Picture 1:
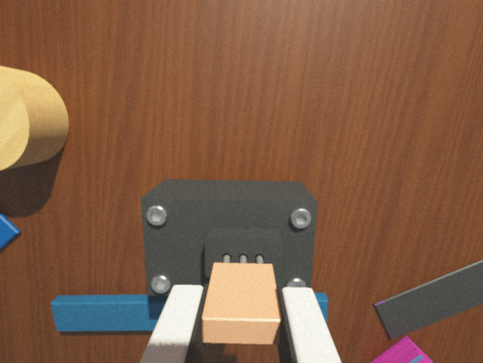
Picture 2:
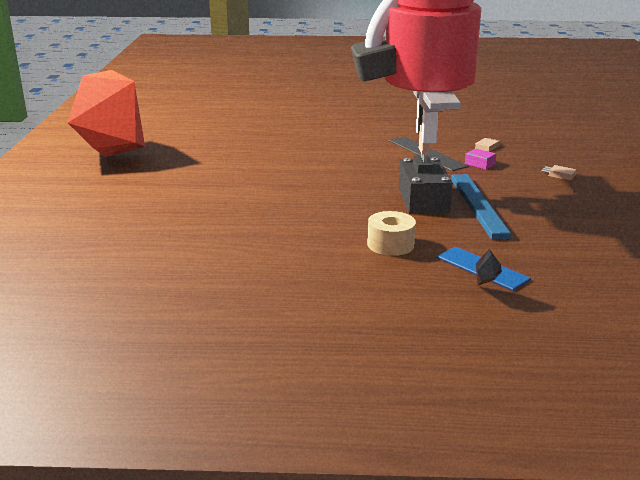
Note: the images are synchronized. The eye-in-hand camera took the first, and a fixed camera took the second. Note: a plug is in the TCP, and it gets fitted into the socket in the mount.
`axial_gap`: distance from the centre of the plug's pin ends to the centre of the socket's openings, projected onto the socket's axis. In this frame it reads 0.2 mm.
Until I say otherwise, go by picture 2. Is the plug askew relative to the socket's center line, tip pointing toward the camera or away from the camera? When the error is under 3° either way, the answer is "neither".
neither

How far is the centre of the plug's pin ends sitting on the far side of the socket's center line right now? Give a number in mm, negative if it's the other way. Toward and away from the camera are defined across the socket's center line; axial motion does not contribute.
0

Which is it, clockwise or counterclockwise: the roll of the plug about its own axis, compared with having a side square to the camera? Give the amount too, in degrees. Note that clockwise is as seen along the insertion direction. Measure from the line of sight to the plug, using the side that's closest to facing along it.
Unclear from this view: probably between 15° clockwise and 19° counterclockwise. I'd look again from closer, or from another side.
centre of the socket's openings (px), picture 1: x=243, y=258
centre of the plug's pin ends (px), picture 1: x=243, y=258
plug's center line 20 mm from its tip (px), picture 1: x=242, y=300
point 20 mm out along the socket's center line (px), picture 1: x=242, y=300
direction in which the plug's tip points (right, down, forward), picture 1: [0.02, -0.23, 0.97]
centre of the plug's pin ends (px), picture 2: x=423, y=159
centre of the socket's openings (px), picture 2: x=423, y=160
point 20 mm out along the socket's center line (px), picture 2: x=424, y=138
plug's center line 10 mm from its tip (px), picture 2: x=423, y=149
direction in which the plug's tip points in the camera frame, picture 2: [0.00, 0.89, 0.45]
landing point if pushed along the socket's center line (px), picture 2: x=423, y=160
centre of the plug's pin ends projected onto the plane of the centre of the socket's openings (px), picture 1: x=243, y=258
